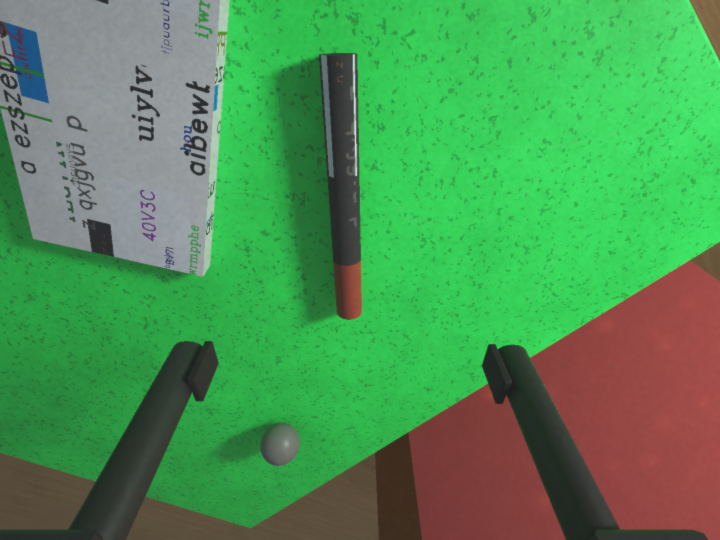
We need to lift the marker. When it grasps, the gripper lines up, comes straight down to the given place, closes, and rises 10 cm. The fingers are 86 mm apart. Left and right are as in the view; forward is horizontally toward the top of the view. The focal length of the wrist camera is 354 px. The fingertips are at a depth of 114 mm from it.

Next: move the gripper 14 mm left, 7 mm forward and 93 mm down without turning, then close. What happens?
It's held firmly, and lifts cleanly.

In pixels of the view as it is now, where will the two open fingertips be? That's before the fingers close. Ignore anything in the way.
(244, 209) and (407, 212)
